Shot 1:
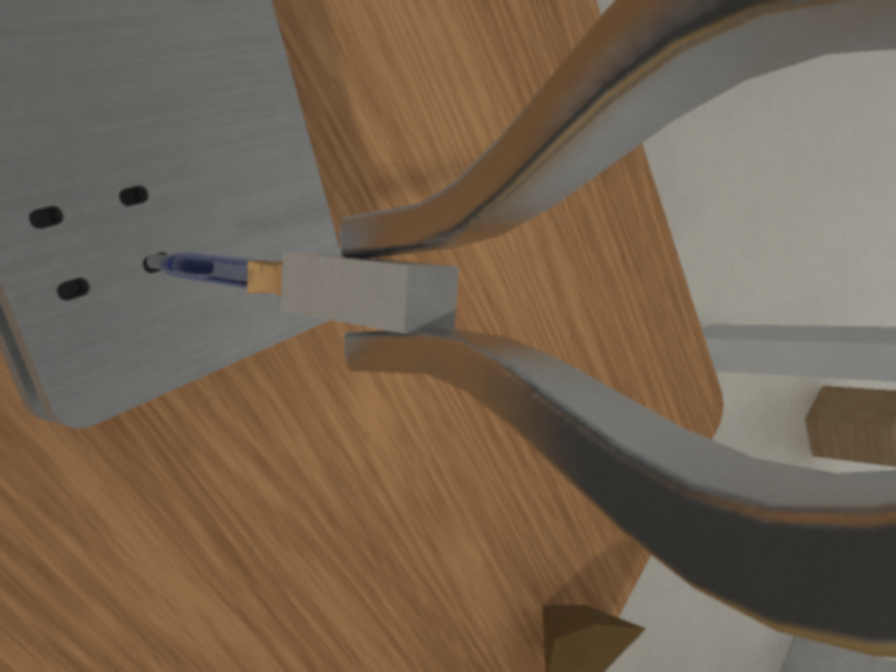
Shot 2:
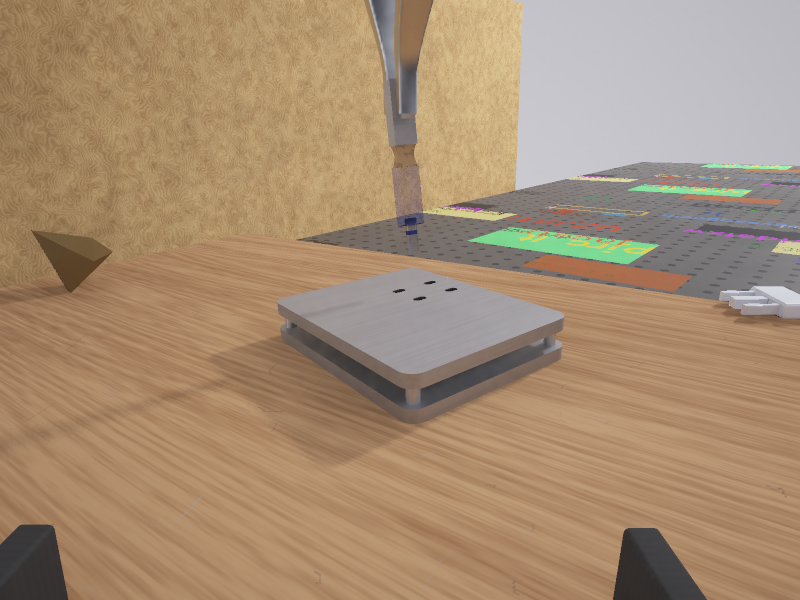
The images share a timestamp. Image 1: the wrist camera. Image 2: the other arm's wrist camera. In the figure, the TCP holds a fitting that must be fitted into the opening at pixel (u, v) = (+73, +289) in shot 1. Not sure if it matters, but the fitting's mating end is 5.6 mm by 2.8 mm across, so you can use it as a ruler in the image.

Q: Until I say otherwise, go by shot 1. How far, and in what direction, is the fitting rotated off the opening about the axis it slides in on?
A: 18 degrees clockwise
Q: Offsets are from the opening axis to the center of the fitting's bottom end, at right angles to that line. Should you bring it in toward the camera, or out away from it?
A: In toward the camera
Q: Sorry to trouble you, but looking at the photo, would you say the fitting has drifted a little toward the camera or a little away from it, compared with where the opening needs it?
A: away
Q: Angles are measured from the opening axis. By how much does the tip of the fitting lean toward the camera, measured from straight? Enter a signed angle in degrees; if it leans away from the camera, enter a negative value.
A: 2°
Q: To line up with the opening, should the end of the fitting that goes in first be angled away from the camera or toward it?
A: away
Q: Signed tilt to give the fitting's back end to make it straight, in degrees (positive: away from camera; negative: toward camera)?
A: -2°
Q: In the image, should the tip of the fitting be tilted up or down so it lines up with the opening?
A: down
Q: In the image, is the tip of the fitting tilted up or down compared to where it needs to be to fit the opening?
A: up
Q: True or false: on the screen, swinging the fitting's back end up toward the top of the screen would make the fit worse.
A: False
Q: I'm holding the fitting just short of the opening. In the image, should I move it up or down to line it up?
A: down
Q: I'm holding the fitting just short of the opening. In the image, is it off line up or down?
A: up
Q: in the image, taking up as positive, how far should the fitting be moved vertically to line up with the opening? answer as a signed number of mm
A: -4.4 mm
